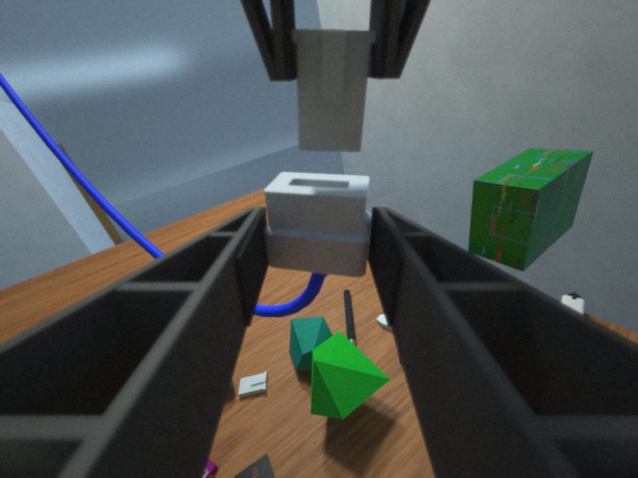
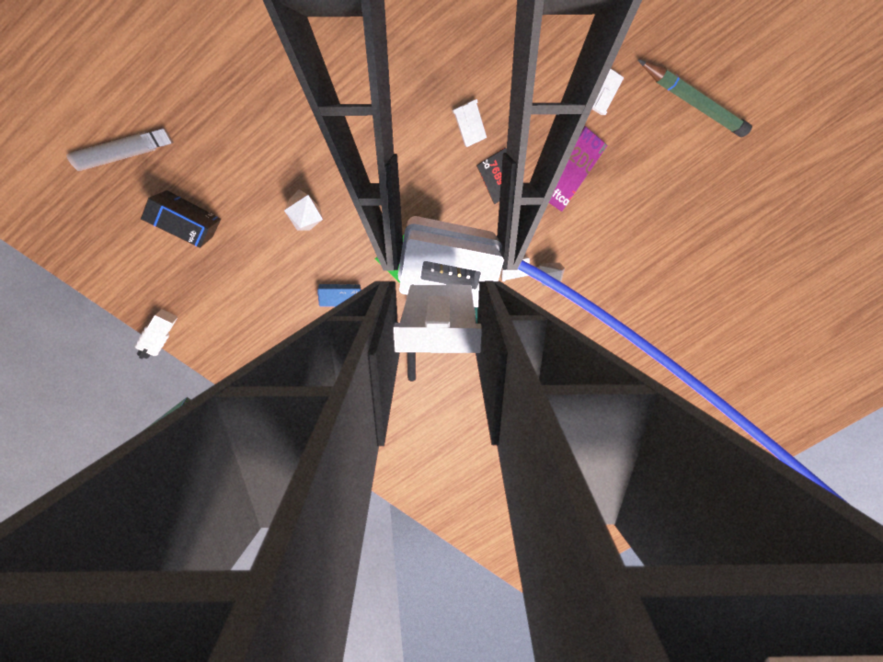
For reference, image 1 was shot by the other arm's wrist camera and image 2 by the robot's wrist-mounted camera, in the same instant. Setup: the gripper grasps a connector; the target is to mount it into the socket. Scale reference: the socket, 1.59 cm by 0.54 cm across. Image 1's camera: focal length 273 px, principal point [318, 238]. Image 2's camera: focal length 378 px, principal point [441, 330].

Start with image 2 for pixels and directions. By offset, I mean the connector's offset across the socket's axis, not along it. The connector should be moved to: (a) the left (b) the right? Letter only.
b
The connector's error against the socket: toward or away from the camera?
Away
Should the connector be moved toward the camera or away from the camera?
toward the camera
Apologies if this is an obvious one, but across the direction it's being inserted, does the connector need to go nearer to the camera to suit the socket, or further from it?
nearer
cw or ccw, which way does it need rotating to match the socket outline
cw
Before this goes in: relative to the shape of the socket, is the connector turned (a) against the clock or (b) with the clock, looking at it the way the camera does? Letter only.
a
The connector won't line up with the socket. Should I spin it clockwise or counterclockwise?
Spin it 11° clockwise.
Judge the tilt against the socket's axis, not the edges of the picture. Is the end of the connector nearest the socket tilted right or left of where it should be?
right
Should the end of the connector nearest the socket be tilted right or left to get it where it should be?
left
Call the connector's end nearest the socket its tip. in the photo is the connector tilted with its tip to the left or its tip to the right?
right
